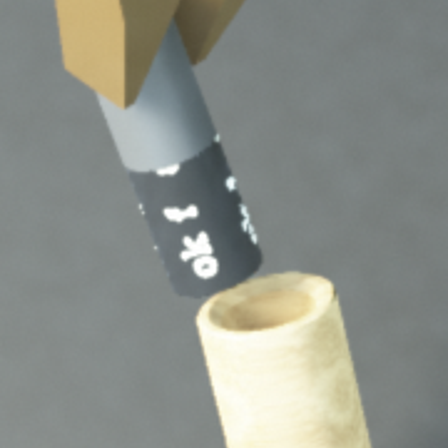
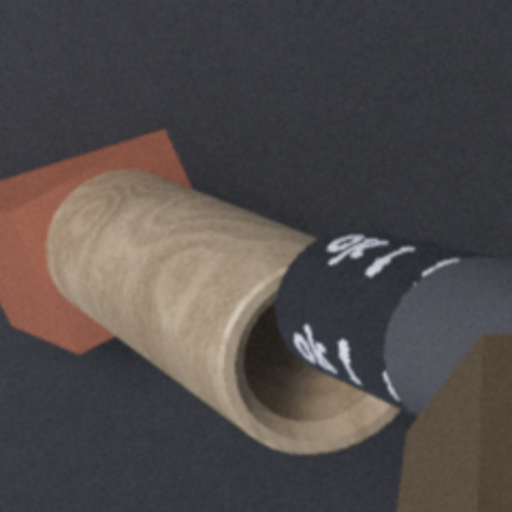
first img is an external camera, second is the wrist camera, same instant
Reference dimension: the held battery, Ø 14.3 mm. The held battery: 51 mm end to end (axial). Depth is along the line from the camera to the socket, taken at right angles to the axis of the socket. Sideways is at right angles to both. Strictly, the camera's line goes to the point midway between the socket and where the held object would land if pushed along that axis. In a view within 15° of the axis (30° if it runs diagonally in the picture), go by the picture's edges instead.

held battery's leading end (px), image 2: (351, 302)
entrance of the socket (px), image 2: (324, 357)
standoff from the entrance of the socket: 4.9 mm
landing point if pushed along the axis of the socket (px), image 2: (325, 290)
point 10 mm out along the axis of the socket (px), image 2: (378, 387)
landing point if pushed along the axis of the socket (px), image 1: (225, 302)
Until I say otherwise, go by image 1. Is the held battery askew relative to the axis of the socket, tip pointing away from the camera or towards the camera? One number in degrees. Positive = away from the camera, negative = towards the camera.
0.2
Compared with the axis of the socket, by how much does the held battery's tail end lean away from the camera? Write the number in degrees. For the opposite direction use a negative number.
-0.2
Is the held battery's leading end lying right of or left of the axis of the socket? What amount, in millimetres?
left, 5.9 mm
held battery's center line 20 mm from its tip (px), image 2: (464, 340)
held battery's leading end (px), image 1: (218, 274)
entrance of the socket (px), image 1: (266, 303)
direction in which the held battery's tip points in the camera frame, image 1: [0.24, 0.86, 0.46]
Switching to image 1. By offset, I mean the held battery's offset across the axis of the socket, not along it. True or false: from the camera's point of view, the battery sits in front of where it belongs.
False
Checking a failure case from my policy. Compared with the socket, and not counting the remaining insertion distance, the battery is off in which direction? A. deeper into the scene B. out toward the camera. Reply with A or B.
A
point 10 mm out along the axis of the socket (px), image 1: (252, 244)
